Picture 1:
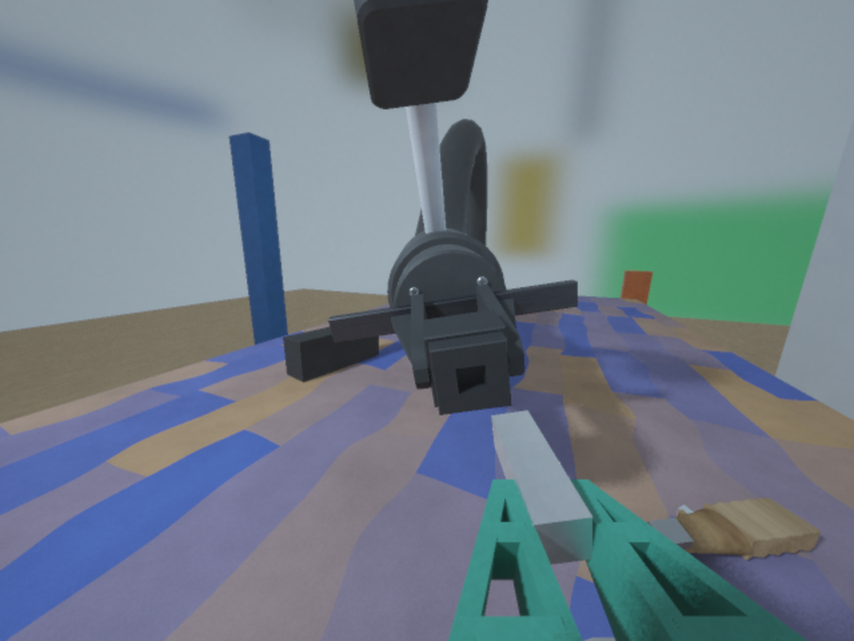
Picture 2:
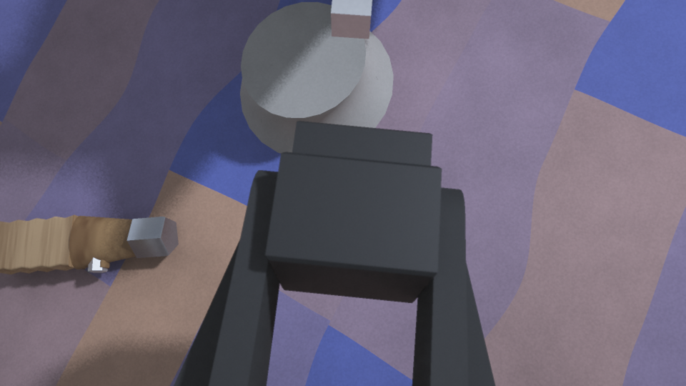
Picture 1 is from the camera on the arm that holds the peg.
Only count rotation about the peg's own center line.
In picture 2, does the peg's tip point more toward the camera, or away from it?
toward
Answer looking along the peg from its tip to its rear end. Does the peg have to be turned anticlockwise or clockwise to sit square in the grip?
anticlockwise
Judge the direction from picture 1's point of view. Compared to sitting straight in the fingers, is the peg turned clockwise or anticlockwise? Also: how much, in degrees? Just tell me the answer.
anticlockwise, 9°
